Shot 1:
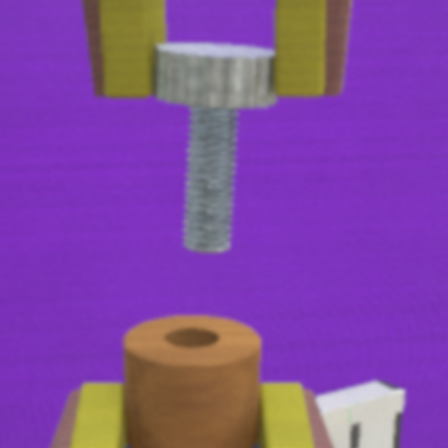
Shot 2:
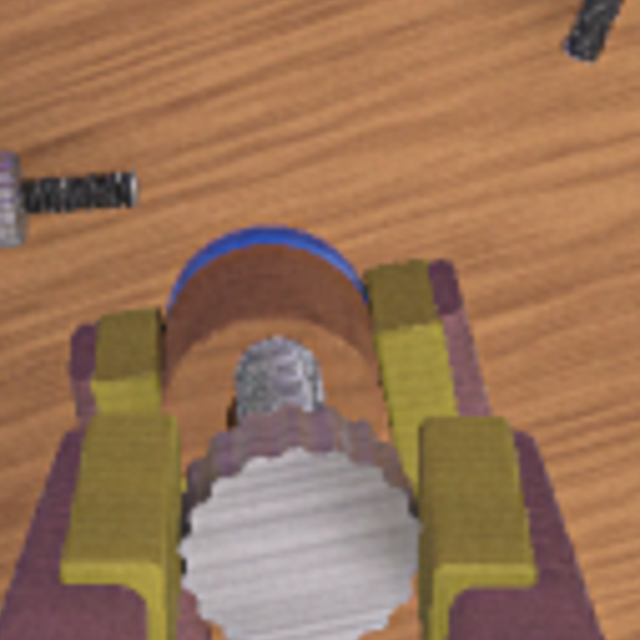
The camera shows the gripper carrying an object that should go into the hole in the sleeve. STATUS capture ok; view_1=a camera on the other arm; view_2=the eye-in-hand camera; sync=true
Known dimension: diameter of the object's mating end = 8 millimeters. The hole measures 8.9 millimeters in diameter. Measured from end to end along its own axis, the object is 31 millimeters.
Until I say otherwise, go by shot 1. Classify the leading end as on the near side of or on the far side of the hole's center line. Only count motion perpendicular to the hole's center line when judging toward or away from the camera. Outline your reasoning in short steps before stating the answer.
Shot 1: leading end at (206, 246), hole at (192, 337)
Shot 2: leading end at (276, 374), hole at (271, 420)
Let g be the gap along the axis, d the offset away from shot 1's camera, and s the offset to the right in shot 1
s ≈ 2.3 mm
In shot 1 it looks 14.9 mm out along the axis: 0.93 g + 0.36 d = 14.9
In shot 2 it looks -4.1 mm out along the axis: 0.48 g - 0.87 d - 0.14 s = -4.1
Solving: g = 11.8 mm, d = 10.9 mm
Final answer: far side
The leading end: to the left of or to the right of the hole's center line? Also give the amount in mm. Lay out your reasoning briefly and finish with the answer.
Leading end at (206, 246), hole at (192, 337)
Gap along the axis ≈ 11.8 mm
Pushed straight in, it lands at (206, 314)
Its miss has a component of 14.1 px right
Scale that way ≈ 6.08 px/mm
Offset = 14.1 / 6.08 = 2.3 mm
Final answer: 2.3 mm right
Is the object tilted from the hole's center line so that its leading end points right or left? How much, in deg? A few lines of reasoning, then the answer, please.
Leading end at (206, 246)
30 mm back along its center line: (217, 54)
If it were straight, that would be at (207, 53)
The difference has a component of 9.6 px right
At about 6.57 px/mm, that's 9.6 / 6.57 = 1.5 mm
Its back end leans asin(1.5 / 30) = 3° that way, so its leading end points left
Final answer: 3° left
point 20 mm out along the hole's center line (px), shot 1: (192, 213)
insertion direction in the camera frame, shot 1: [0.00, 0.91, 0.41]
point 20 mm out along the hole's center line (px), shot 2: (274, 527)
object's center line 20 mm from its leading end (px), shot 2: (292, 486)
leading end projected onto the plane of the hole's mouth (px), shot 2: (274, 317)
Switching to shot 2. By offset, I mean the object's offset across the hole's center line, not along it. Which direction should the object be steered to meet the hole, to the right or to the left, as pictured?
It should be steered to the left.
